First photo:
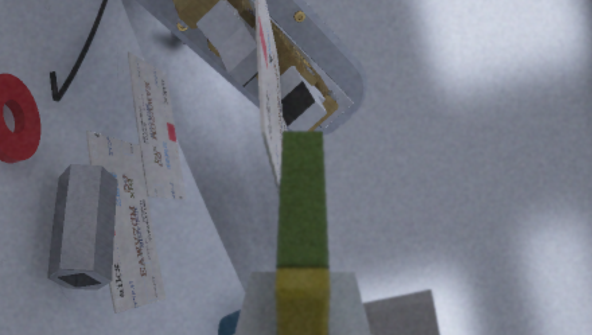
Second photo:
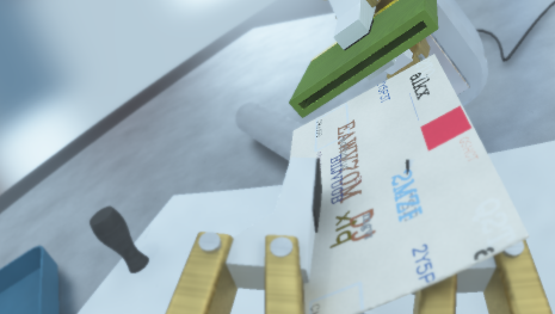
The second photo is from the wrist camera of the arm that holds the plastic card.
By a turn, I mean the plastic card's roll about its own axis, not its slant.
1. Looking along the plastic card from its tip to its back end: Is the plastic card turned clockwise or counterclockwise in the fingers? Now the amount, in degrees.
30° clockwise

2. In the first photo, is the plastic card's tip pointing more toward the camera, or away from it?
toward

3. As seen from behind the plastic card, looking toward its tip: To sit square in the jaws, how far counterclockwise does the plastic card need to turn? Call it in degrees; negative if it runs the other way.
-30

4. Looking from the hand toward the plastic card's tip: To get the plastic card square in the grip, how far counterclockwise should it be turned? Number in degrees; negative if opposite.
-30
